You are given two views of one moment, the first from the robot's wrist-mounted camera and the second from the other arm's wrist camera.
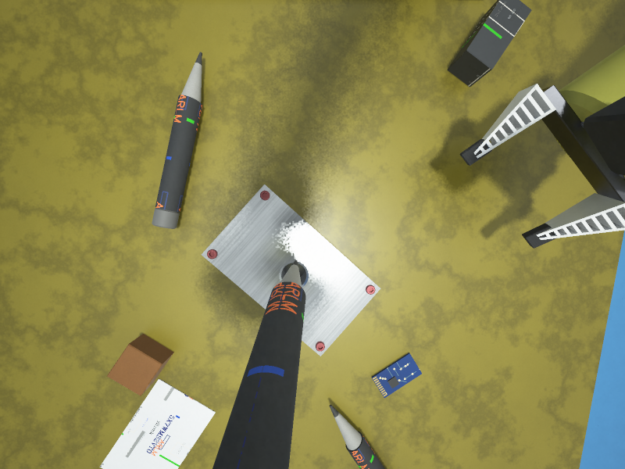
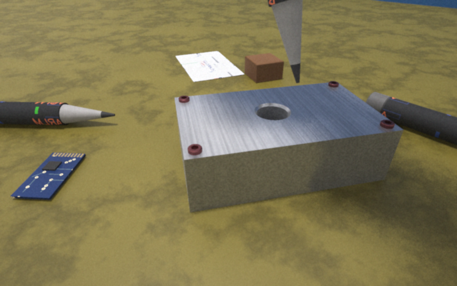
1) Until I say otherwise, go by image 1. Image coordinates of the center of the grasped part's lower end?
[296, 261]

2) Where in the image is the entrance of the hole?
[293, 275]

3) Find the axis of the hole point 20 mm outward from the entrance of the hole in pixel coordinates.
[293, 282]

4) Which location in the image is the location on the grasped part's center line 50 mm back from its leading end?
[284, 314]

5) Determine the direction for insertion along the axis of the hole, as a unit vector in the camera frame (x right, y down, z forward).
[-0.06, -0.04, 1.00]

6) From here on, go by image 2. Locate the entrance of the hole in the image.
[272, 111]

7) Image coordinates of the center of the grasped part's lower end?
[297, 82]

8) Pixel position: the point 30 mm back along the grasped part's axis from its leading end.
[289, 18]

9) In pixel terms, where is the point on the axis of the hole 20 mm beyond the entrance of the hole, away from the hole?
[275, 77]

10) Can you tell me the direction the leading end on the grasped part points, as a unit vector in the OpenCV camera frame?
[0.21, 0.93, 0.31]

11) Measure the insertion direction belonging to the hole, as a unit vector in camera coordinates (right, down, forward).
[0.01, 0.83, 0.55]

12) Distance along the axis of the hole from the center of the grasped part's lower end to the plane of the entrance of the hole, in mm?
21 mm

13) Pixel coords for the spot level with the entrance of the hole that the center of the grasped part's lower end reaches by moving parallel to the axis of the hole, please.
[293, 119]

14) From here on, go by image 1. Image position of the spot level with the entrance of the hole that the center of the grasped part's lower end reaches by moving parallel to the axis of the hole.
[296, 256]

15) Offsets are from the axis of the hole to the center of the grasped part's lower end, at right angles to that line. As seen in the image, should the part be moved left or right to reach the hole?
Left

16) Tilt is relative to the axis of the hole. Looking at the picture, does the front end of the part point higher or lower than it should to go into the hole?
higher

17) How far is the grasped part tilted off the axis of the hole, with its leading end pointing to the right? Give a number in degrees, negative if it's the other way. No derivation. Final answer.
5

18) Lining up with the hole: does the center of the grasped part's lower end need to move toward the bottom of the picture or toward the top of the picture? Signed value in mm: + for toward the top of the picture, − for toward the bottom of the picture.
-13

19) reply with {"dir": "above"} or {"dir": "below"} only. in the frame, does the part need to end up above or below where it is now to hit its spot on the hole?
{"dir": "below"}
